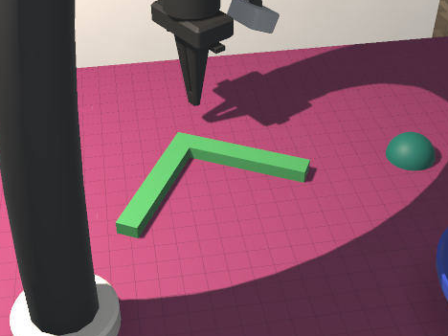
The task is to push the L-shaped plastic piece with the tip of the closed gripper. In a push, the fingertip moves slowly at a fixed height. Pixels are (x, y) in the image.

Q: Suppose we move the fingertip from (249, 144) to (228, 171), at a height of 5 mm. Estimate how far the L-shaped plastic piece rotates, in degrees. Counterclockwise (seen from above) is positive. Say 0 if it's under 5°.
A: -15
